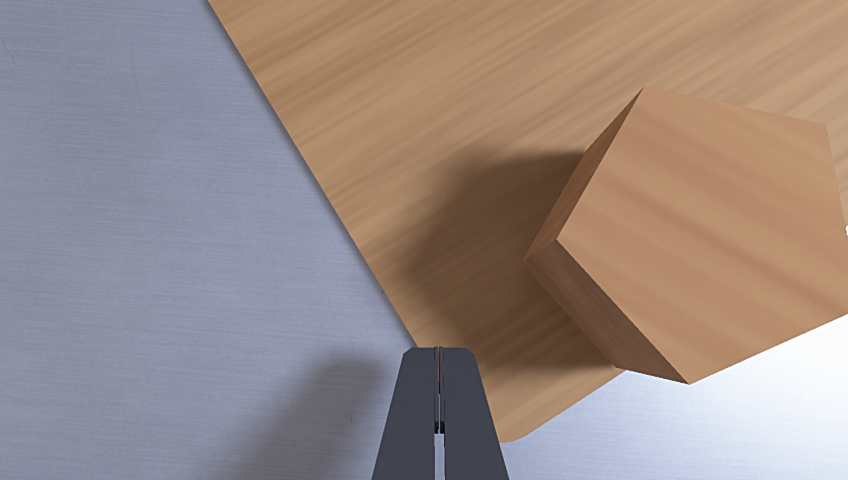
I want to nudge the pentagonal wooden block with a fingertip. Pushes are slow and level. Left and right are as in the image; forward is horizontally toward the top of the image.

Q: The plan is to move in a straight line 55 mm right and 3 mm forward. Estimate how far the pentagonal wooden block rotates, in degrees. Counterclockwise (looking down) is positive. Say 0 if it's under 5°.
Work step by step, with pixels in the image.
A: The push goes from (438, 353) to (711, 338).
In the image, it goes mostly right.
The center of mass is at (669, 241).
The push's line passes below the center of mass.
Pushing right, below the center of mass, turns it counterclockwise.
Answer: 34
